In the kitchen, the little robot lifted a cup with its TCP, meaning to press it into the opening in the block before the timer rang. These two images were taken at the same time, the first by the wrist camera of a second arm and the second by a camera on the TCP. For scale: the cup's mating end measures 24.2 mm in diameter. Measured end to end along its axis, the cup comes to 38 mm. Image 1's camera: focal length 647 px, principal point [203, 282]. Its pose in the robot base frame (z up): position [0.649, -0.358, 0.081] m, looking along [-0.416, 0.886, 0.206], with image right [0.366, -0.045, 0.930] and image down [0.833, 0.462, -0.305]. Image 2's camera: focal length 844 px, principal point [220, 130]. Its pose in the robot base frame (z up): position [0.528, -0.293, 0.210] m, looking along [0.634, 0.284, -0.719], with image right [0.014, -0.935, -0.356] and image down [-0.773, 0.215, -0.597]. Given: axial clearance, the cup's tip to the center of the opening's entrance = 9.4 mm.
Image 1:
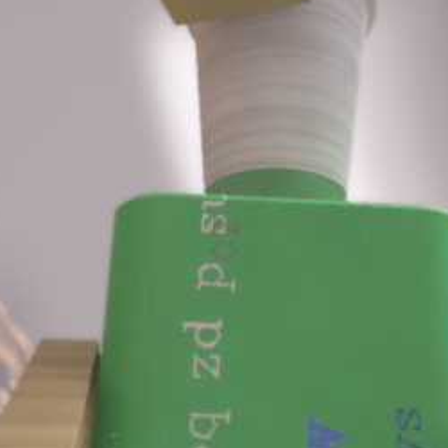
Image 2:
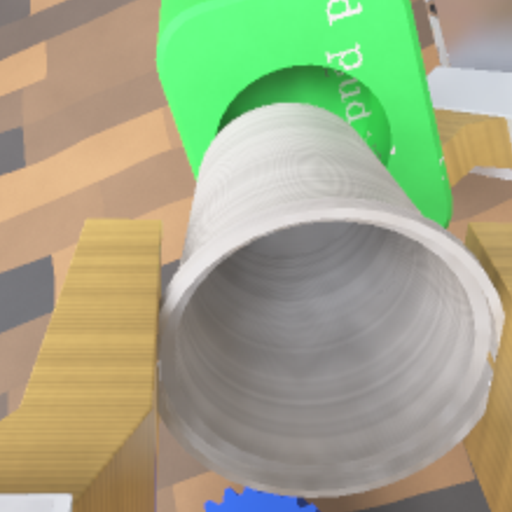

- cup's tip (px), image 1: [274, 199]
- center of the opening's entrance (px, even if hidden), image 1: [274, 244]
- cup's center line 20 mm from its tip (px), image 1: [277, 95]
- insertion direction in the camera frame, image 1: [-0.05, 0.96, -0.27]
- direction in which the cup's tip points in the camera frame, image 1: [-0.05, 0.96, -0.27]
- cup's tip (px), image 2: [285, 184]
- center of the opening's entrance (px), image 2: [302, 148]
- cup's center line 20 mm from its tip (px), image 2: [304, 264]
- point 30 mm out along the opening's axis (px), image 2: [336, 260]
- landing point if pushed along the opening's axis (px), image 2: [278, 154]
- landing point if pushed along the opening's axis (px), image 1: [273, 251]

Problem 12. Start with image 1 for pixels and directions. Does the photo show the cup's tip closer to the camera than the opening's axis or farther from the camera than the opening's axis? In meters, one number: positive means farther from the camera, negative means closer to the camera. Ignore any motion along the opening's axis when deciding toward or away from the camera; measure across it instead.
0.0036

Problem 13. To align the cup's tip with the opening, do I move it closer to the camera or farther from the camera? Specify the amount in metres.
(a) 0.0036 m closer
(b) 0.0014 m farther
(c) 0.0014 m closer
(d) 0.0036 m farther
a
